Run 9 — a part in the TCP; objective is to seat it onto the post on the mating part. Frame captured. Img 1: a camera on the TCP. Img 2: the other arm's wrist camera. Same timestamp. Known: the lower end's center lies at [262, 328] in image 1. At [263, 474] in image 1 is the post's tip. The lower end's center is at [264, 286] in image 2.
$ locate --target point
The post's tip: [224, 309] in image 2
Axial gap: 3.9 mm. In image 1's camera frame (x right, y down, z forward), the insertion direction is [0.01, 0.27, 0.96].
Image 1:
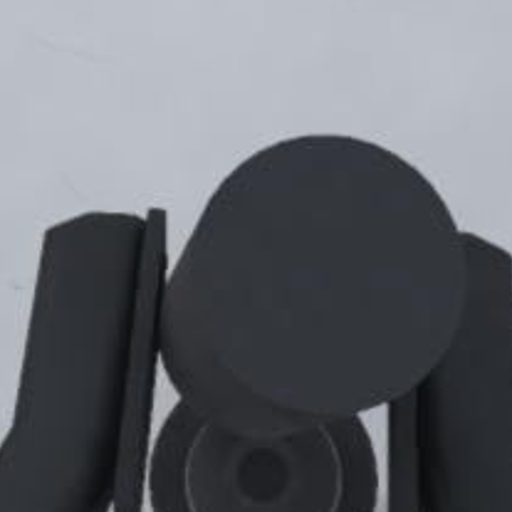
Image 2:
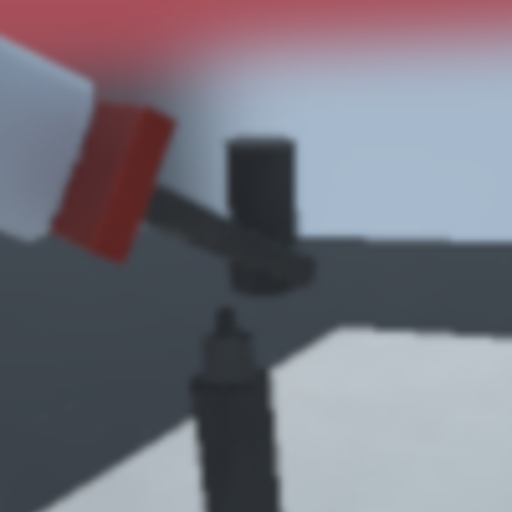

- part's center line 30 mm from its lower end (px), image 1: [322, 277]
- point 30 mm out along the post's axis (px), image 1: [262, 463]
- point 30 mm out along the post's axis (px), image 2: [212, 175]
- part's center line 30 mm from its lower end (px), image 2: [261, 154]
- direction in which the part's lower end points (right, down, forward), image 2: [-0.02, 0.89, 0.46]
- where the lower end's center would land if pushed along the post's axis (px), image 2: [265, 302]
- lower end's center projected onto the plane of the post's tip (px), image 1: [263, 333]
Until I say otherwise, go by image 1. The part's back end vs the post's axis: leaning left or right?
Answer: right
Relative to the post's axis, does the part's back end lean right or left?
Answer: right
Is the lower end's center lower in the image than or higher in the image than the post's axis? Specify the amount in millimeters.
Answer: higher, 11 mm
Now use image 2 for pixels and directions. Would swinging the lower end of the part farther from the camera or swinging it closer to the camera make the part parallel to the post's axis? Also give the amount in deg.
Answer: closer, 6 deg
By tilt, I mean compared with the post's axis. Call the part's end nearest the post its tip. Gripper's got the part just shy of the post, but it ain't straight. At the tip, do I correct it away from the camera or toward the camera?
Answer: Toward
